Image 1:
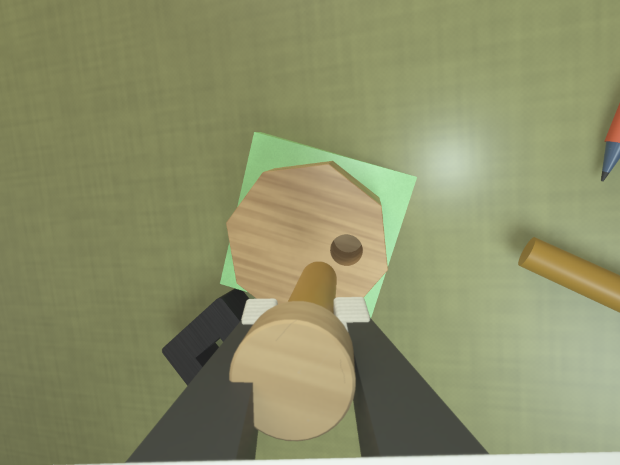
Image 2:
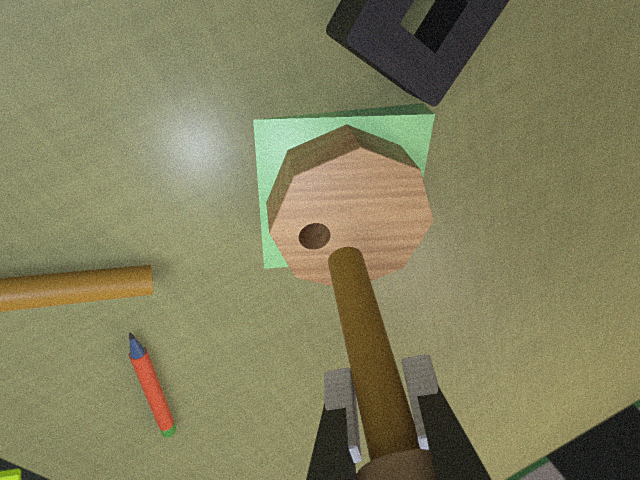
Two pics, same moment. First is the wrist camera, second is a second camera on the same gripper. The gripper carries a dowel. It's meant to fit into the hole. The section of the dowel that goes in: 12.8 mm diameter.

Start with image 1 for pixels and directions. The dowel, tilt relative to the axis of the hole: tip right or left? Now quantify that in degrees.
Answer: left, 1 deg
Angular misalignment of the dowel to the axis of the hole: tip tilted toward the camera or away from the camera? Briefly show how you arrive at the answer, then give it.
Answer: If it were straight, the dowel would be seen about 20° from end-on
It's seen about 12° from end-on
Its tail end leans 20 - 12 = 8° toward the camera, so its tip points away from the camera
Answer: away
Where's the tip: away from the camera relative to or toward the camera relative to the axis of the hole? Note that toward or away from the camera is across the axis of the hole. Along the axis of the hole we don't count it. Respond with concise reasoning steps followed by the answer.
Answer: Image 1: tip at [318, 279], hole at [346, 250]
Image 2: tip at [345, 259], hole at [314, 236]
Let g be the gap along the axis, d the offset away from image 1's camera, and s the offset to the right in image 1
s ≈ -7.6 mm
In image 1 it looks 11.7 mm out along the axis: 0.26 g + 0.96 d + 0.08 s = 11.7
In image 2 it looks 10.7 mm out along the axis: 0.58 g - 0.8 d - 0.14 s = 10.7
Solving: g = 25.0 mm, d = 6.1 mm
Answer: away
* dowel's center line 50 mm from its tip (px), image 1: [307, 323]
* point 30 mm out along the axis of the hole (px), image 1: [342, 272]
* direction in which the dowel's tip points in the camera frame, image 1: [0.08, -0.10, 0.99]
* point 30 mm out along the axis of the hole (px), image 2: [327, 284]
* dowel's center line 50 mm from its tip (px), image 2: [379, 391]
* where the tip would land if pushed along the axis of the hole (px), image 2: [332, 222]
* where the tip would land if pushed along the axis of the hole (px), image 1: [325, 259]
